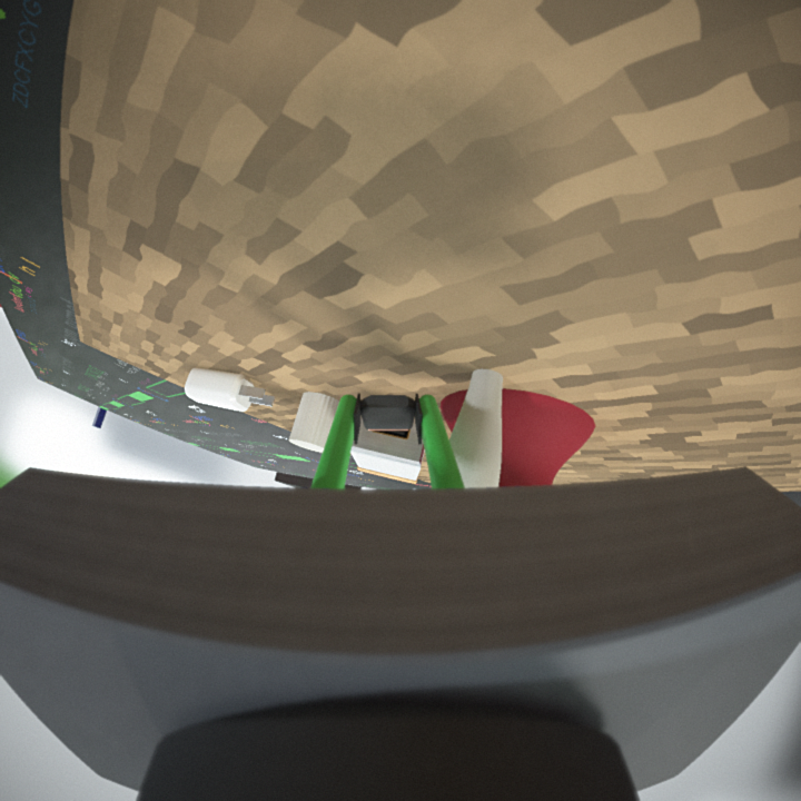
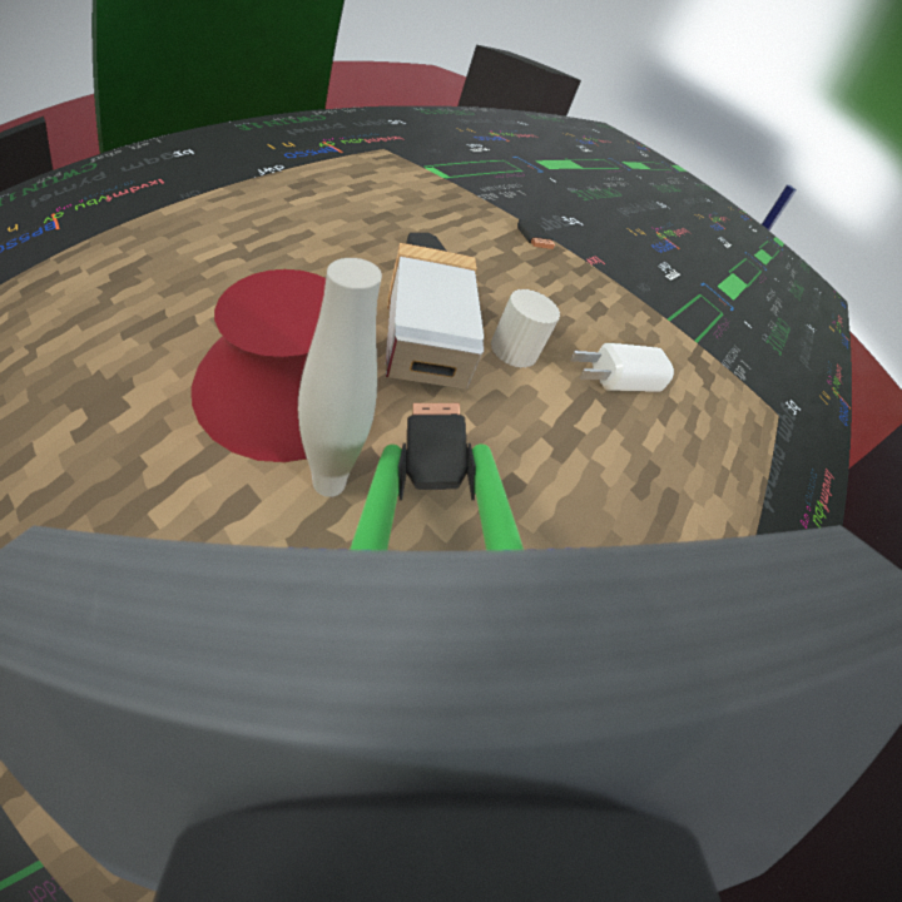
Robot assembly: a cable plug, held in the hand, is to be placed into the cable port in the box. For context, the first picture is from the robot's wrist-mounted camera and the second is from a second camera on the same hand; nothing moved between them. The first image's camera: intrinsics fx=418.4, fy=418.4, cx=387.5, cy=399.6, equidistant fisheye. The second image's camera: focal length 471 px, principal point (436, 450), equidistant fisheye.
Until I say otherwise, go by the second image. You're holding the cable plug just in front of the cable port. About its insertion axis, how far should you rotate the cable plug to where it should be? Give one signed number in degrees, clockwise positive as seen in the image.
+14°

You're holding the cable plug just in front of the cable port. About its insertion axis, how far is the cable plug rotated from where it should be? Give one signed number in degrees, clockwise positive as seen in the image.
-14°

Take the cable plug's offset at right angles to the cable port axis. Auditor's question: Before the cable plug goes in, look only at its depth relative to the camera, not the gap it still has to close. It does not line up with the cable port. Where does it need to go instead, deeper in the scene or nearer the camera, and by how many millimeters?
Deeper in the scene, 4.0 mm

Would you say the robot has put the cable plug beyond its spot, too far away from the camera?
No

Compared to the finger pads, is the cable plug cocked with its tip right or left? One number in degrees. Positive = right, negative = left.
-1

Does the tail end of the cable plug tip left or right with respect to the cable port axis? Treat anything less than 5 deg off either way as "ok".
ok

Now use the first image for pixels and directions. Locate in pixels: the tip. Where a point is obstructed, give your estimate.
(388, 425)

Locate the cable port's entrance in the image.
(390, 429)

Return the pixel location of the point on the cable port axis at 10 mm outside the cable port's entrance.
(390, 424)

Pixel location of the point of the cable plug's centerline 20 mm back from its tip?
(388, 412)

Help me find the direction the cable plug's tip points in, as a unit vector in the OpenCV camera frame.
[0.01, 0.32, 0.95]

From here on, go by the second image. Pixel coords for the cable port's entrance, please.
(433, 368)

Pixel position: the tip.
(436, 406)

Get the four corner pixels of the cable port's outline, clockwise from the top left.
(413, 361), (456, 367), (452, 376), (410, 370)

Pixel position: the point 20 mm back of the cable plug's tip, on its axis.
(436, 451)

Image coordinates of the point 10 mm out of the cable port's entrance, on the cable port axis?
(433, 386)

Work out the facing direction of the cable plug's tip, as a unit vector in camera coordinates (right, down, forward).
[-0.01, -0.83, 0.56]

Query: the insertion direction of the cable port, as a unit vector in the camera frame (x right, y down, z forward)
[-0.02, -0.82, 0.58]

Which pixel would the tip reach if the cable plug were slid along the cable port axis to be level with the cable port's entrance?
(435, 361)

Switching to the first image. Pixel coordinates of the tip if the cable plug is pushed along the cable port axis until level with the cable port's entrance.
(389, 437)
